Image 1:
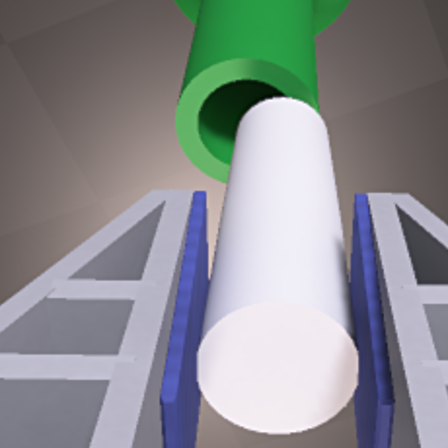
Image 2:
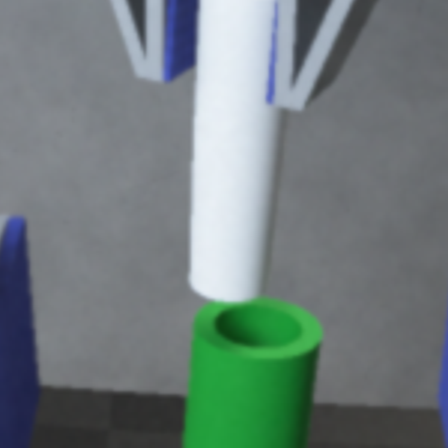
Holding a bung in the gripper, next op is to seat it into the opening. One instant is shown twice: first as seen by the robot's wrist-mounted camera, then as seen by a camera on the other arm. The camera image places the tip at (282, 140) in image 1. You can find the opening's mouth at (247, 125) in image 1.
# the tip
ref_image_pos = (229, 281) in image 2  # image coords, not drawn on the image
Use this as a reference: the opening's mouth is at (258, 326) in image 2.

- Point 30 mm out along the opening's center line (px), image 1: (236, 265)
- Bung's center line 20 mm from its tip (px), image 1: (280, 224)
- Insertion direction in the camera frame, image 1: [0.01, -0.49, 0.87]
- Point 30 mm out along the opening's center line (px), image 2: (279, 124)
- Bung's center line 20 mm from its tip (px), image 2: (239, 148)
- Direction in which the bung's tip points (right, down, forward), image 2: [-0.07, 0.90, 0.42]
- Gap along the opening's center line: 6.5 mm
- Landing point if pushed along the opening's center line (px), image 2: (225, 322)
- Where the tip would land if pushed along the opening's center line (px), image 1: (282, 115)
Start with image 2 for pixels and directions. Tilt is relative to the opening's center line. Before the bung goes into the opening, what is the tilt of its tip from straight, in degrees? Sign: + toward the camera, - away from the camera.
-3°
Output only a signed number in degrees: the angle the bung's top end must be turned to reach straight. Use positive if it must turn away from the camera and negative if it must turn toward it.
3
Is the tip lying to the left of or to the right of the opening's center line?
Left
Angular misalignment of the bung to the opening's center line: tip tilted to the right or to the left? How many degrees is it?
Right, 1 degree
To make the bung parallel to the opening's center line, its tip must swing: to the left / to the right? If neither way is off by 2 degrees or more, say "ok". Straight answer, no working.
ok
